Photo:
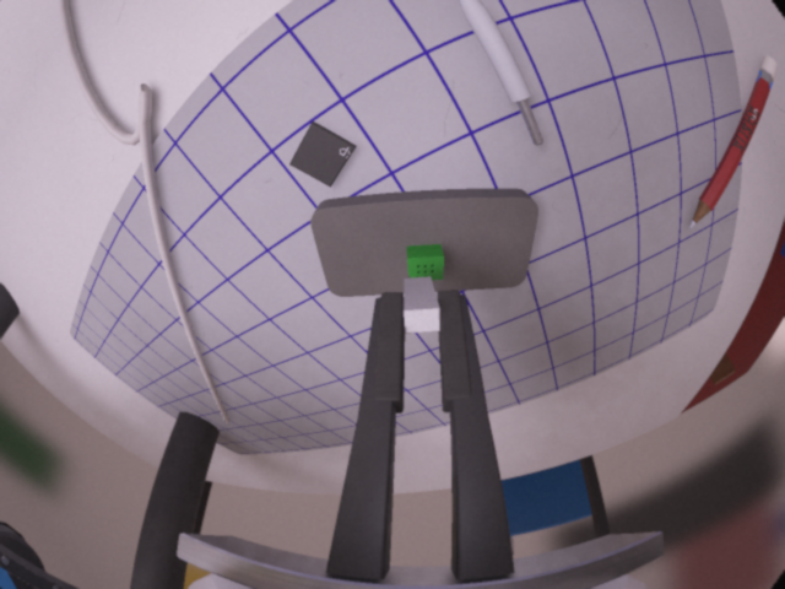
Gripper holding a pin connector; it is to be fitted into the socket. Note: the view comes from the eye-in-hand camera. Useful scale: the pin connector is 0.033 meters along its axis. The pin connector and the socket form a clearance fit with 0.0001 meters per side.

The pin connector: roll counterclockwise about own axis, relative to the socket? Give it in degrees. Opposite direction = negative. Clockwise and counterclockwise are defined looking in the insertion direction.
0
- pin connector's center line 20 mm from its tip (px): (419, 301)
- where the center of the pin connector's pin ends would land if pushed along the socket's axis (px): (416, 268)
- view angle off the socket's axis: 36°
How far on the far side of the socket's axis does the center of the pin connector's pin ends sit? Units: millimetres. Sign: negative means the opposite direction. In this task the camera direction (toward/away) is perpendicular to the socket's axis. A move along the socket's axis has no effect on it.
-0.7
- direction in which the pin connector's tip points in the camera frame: [0.06, -0.34, 0.94]
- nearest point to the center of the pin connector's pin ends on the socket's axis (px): (427, 281)
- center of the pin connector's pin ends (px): (416, 280)
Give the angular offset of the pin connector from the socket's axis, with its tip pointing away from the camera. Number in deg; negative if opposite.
21
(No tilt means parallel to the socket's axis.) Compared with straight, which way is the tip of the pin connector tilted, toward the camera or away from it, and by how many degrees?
Away from the camera, 21°
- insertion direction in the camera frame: [0.03, -0.65, 0.76]
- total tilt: 21°
